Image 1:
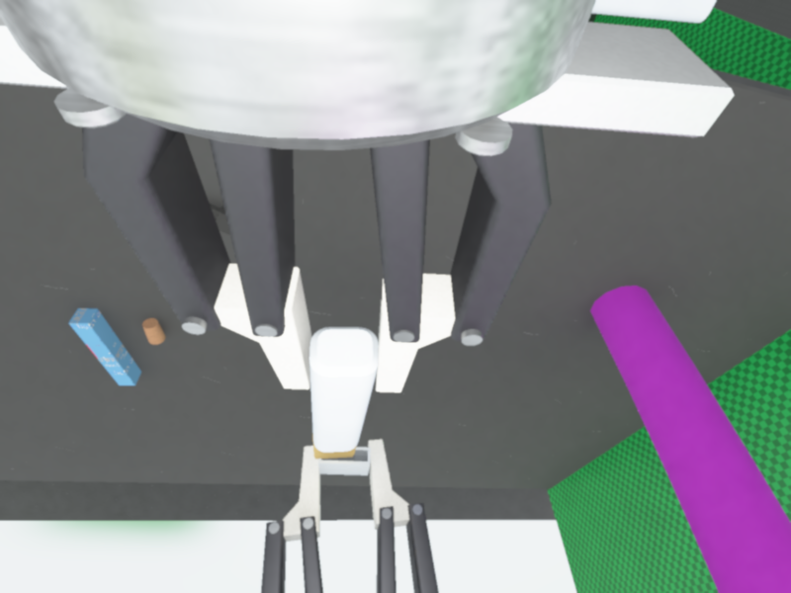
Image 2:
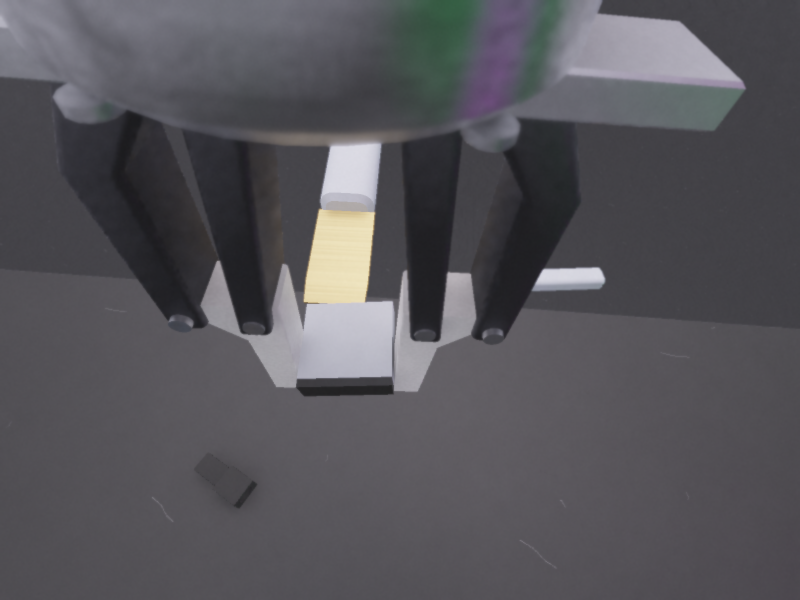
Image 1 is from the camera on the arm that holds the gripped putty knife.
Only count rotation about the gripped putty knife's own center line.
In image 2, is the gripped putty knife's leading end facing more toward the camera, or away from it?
Toward
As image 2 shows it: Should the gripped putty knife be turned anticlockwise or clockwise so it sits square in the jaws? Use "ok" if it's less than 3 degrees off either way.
Anticlockwise
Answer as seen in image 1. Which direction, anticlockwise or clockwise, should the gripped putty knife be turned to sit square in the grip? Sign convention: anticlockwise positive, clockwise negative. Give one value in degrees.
-5.3
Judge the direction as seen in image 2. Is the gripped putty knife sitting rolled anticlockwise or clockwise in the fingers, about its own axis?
Clockwise
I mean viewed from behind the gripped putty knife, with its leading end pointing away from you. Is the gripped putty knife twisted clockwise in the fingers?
No
